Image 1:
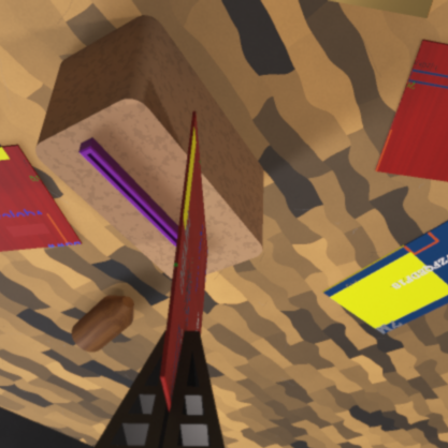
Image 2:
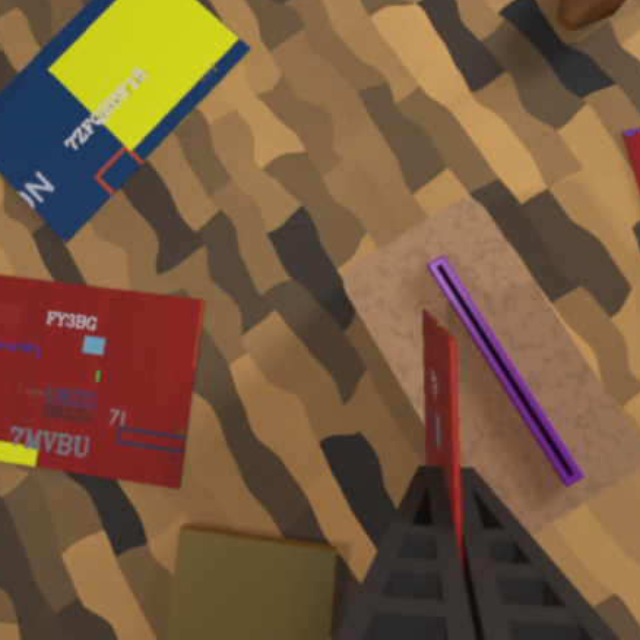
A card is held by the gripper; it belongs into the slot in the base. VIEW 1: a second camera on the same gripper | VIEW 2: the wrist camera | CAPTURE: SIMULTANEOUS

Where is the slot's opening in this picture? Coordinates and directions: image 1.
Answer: [149, 214]
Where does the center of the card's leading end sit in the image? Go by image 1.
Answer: [201, 189]
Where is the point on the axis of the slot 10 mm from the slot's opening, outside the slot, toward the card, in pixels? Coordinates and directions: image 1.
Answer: [146, 237]
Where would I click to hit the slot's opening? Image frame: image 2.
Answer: [502, 366]
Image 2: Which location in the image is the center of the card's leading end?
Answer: [426, 429]
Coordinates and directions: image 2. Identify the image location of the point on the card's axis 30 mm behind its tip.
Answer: [434, 458]
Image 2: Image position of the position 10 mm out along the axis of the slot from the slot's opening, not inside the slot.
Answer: [508, 369]
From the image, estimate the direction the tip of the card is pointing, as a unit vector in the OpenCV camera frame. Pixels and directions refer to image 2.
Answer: [0.13, 0.19, 0.97]
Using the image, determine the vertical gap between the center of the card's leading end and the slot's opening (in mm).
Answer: 2.3 mm
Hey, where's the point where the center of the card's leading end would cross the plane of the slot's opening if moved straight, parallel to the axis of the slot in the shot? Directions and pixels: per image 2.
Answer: [426, 427]
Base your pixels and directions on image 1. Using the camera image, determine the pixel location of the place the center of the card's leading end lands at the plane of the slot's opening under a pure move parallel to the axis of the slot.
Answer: [201, 184]
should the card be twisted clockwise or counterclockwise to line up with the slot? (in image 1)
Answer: counterclockwise
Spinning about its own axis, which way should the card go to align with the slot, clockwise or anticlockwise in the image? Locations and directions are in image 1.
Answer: It should go anticlockwise.
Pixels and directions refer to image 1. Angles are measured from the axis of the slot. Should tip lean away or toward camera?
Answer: toward
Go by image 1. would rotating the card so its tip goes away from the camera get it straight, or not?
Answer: no
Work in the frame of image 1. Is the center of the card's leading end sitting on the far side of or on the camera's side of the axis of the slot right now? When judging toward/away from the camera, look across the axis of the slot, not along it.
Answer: Camera's side
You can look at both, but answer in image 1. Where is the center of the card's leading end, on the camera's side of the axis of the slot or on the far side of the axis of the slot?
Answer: Camera's side
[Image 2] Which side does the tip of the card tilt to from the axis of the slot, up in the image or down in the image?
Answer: Up
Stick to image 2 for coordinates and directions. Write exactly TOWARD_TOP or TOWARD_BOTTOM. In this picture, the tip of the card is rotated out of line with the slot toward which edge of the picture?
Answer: TOWARD_TOP
